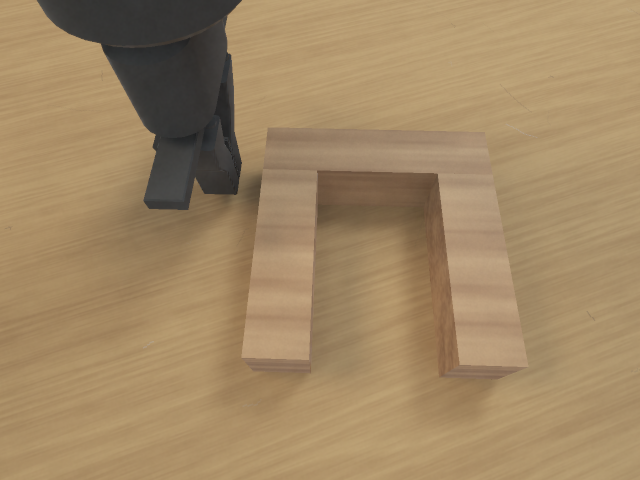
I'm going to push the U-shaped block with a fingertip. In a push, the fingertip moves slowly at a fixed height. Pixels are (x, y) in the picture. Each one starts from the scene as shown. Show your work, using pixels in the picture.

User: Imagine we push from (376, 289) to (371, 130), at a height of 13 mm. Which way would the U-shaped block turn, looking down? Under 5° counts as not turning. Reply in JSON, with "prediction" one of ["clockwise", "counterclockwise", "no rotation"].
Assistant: Center of mass: (374, 228)
The line of the push goes through the center of mass.
That leaves almost no lever to turn it.
Answer: {"prediction": "no rotation"}

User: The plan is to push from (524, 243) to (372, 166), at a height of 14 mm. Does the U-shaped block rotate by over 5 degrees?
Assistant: Center of mass: (374, 228)
Looking along the push, its line passes 30 mm right of the center of mass.
Pushing on the right turns it counterclockwise.
Answer: Yes
